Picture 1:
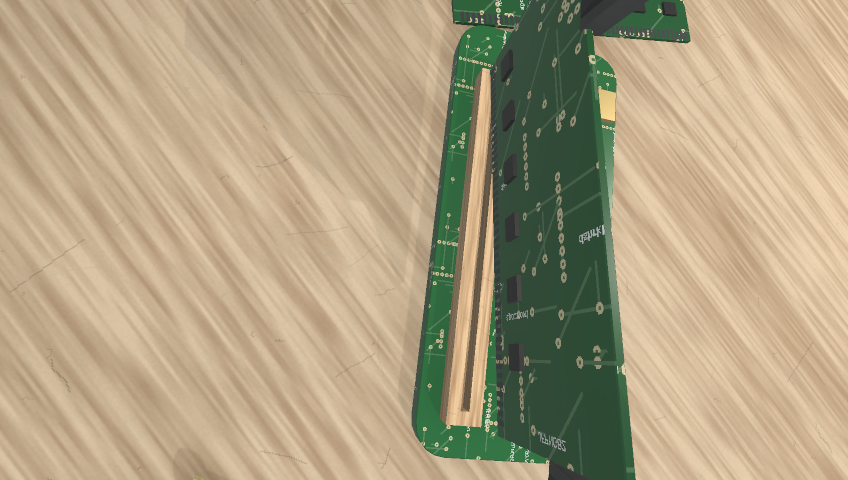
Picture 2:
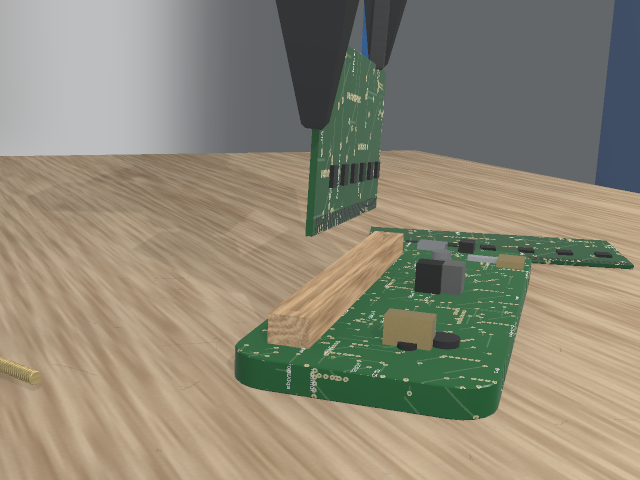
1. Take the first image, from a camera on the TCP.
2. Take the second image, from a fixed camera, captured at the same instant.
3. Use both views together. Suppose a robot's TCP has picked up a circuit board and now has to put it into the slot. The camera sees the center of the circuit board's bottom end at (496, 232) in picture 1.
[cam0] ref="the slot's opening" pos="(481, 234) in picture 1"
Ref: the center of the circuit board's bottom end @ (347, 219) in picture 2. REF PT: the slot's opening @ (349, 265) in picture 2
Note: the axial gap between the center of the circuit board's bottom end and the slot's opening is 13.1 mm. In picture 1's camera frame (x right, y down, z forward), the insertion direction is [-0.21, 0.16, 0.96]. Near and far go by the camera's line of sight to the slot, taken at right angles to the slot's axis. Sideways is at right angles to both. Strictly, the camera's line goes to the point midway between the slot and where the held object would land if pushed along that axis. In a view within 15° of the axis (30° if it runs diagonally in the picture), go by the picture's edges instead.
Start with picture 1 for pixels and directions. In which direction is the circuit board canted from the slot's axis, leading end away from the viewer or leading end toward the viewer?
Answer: toward
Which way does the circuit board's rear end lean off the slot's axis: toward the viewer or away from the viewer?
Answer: away
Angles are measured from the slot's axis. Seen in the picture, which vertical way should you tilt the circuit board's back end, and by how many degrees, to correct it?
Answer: Down, 4°
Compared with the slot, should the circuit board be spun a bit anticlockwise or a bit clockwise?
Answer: clockwise
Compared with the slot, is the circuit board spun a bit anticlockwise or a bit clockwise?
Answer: anticlockwise
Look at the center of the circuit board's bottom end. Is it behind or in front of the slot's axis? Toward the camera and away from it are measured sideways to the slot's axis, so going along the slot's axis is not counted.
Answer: in front
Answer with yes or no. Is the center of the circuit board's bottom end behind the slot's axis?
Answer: no
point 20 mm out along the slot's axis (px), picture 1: (509, 219)
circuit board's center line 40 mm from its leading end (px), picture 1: (587, 165)
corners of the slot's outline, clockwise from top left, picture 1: (492, 85), (499, 87), (470, 405), (461, 404)
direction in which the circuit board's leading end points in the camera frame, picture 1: [-0.22, 0.25, 0.94]
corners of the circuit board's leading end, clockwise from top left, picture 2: (307, 235), (370, 208), (374, 208), (314, 236)
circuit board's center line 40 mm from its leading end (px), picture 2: (358, 69)
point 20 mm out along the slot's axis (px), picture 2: (353, 193)
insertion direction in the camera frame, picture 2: [-0.04, 0.98, 0.20]
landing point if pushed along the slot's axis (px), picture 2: (345, 266)
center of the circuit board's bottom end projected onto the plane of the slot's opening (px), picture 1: (479, 241)
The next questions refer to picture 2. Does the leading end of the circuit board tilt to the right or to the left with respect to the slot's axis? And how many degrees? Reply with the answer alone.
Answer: left, 1°
